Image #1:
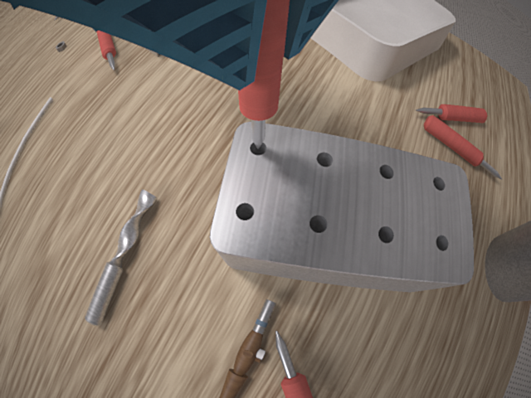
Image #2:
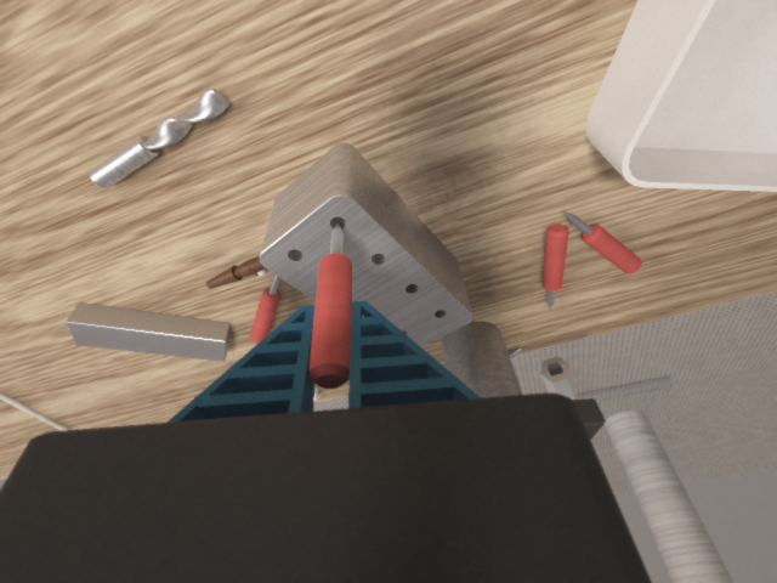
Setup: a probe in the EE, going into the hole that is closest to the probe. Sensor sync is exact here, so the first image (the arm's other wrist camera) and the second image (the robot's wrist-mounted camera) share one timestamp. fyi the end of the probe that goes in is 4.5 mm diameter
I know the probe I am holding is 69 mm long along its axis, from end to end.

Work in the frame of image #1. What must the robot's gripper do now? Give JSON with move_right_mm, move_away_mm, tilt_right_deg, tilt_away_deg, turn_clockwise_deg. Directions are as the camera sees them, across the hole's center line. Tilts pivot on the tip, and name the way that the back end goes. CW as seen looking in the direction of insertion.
{"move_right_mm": 0.0, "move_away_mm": 0.0, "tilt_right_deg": 0, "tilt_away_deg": 0, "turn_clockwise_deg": 0}
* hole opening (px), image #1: [258, 148]
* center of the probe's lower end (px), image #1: [258, 147]
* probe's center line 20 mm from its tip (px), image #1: [258, 114]
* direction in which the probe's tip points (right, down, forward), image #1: [-0.03, 0.35, 0.93]
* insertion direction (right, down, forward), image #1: [-0.03, 0.35, 0.93]
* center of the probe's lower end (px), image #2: [338, 223]
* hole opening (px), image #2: [338, 223]
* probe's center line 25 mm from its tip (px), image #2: [335, 267]
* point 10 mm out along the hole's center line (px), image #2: [337, 239]
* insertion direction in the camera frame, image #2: [-0.06, -0.72, 0.69]
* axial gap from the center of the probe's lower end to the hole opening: 0.1 mm
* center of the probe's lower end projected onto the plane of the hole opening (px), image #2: [338, 223]
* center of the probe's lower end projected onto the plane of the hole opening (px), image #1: [258, 148]
